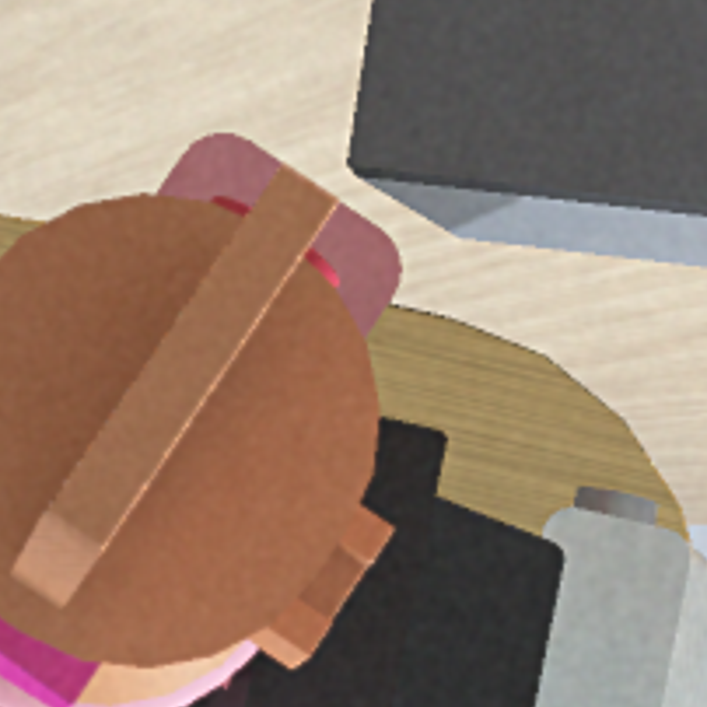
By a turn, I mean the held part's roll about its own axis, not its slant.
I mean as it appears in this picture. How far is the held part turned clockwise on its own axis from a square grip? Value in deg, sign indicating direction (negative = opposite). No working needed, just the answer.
+22

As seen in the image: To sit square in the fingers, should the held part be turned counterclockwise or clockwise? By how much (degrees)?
Counterclockwise, 22°

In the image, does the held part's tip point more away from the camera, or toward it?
Toward
